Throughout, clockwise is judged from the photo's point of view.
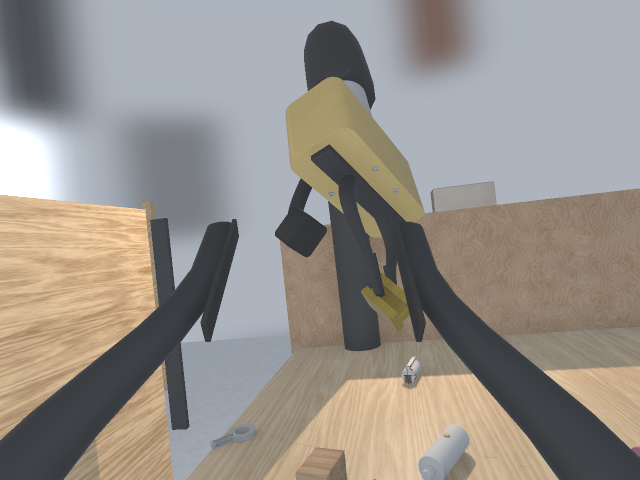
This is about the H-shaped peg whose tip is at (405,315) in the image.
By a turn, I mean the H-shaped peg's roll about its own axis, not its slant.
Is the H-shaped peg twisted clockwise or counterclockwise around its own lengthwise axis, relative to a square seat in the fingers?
Clockwise
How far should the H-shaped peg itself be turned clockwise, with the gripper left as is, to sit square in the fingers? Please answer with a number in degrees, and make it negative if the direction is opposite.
-15.9
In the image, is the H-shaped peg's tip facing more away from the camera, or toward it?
Toward
